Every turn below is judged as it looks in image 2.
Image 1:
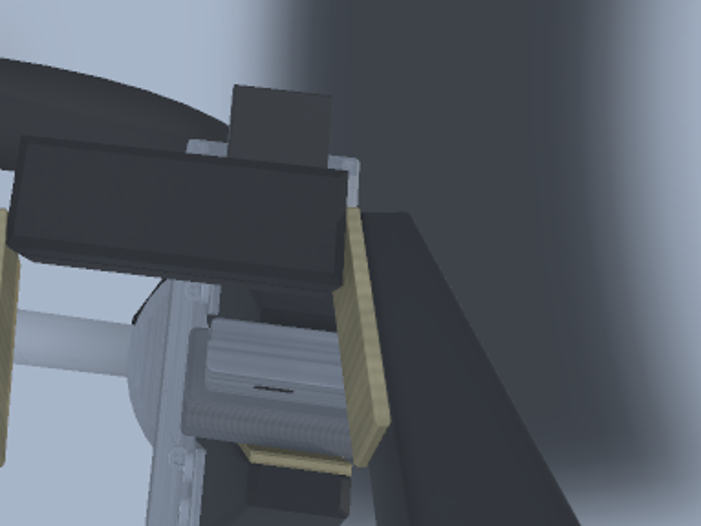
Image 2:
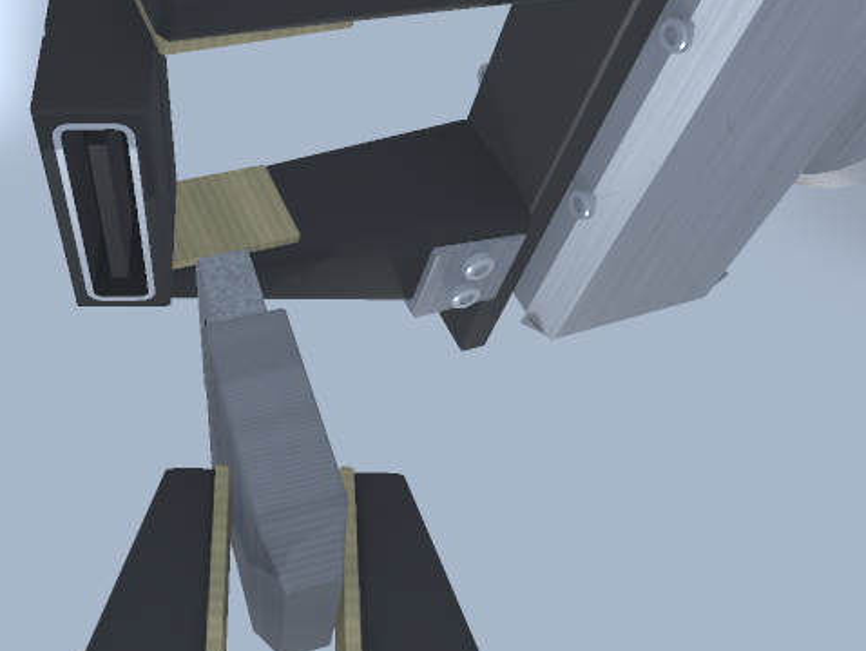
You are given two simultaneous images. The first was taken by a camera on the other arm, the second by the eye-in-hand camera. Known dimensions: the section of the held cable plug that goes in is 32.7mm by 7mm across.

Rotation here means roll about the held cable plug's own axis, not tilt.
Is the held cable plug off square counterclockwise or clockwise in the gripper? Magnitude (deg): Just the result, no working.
0°

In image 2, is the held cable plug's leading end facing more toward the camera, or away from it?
Away
